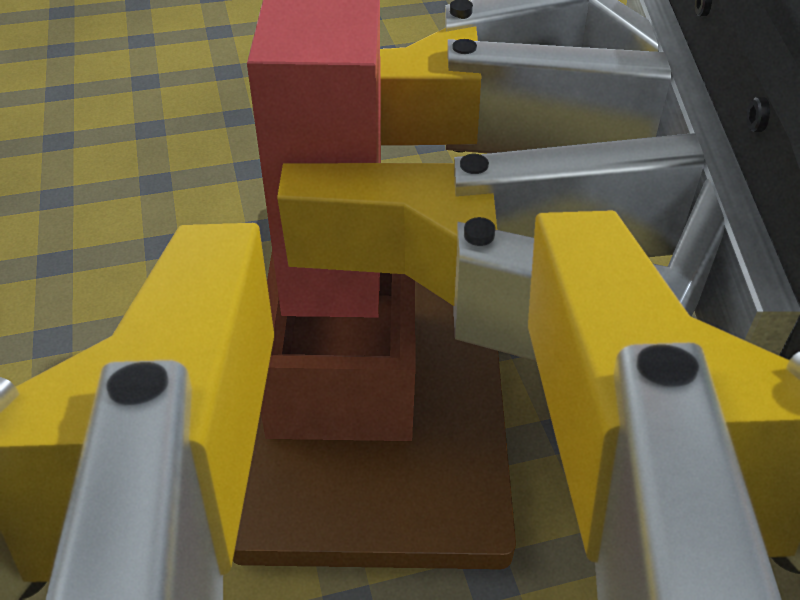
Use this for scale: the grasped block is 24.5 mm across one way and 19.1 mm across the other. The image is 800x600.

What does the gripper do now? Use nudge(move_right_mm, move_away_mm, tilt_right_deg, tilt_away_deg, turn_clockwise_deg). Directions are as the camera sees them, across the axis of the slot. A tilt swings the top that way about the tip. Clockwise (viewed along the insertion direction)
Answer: nudge(0.9, -0.1, 0, 0, 0)
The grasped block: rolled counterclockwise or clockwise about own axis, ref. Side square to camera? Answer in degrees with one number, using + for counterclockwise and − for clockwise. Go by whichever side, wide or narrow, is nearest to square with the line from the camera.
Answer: -6
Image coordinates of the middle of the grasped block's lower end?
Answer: (333, 273)
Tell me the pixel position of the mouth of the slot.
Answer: (339, 299)
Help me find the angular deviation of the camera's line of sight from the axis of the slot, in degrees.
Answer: 43
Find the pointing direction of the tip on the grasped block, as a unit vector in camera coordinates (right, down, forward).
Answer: [-0.01, 0.69, 0.73]
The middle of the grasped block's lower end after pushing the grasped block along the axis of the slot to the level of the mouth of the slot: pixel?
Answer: (335, 299)
